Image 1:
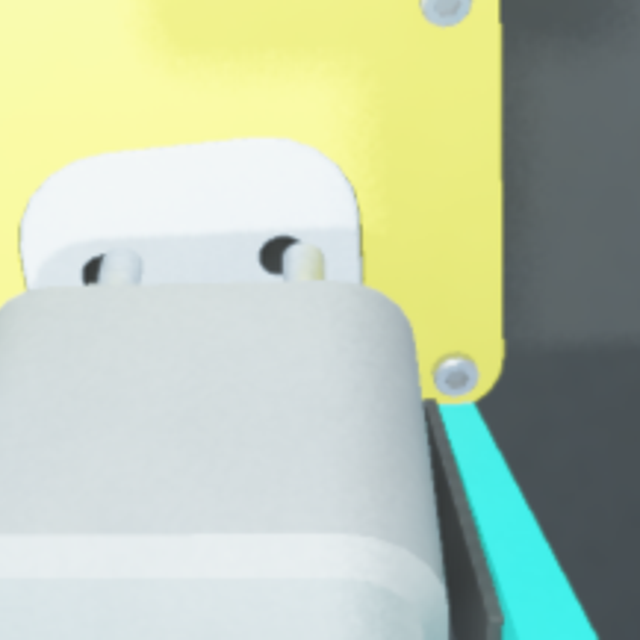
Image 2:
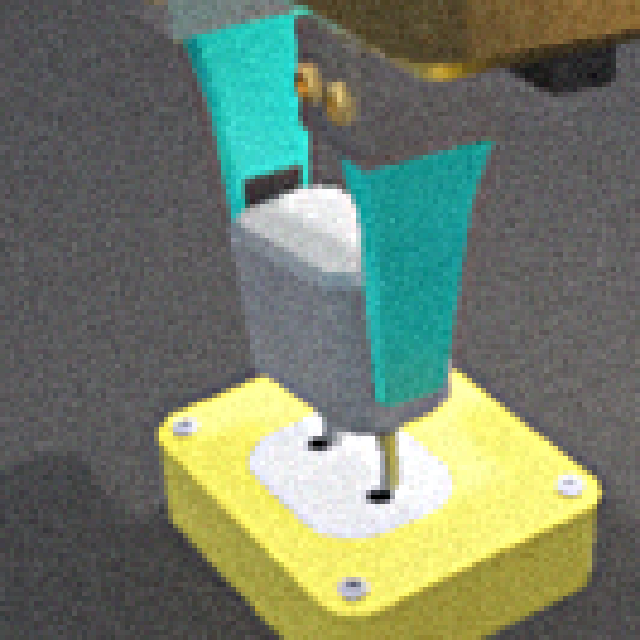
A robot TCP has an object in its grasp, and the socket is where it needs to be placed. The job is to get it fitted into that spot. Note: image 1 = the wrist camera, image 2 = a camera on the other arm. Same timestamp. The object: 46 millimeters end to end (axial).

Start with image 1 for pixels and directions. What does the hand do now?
Swing the object's back end 7° to the right and 2° toward the viewer, pivoting on its tip. Shift the object 2.1 mm to the left and 2.0 mm away from the viewer. Then guide it straight in.
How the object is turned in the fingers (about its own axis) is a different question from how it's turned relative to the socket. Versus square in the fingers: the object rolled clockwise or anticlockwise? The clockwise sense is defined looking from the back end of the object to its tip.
anticlockwise
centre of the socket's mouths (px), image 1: (193, 265)
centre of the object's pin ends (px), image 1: (213, 259)
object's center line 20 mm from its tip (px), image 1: (198, 400)
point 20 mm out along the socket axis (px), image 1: (201, 396)
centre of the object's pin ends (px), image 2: (364, 462)
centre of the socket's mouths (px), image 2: (348, 469)
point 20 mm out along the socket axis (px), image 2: (344, 376)
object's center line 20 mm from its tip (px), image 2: (349, 364)
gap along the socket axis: 2.0 mm
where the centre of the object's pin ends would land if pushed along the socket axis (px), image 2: (364, 471)
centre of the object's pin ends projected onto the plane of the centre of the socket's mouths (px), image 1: (212, 248)
